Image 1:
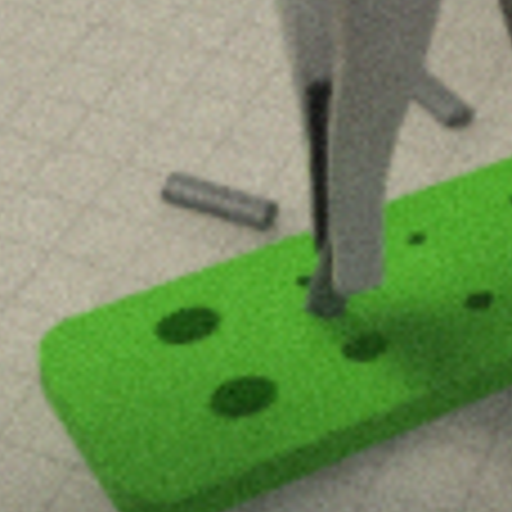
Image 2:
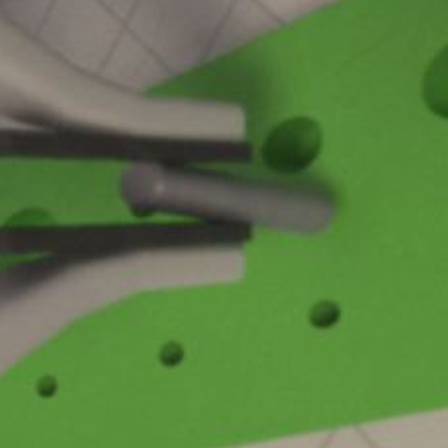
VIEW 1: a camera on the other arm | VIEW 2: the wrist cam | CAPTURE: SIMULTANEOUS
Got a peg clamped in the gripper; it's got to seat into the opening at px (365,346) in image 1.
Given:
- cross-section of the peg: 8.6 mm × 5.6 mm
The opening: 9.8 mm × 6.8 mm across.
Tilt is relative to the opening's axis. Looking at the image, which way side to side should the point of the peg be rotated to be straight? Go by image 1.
Right
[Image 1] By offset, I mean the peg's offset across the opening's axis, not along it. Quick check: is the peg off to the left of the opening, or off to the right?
It's off to the left.
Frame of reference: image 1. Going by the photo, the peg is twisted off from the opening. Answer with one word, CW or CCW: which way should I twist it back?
CCW
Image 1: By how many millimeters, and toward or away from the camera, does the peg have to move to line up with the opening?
5.9 mm toward the camera.
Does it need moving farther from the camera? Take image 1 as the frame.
No.
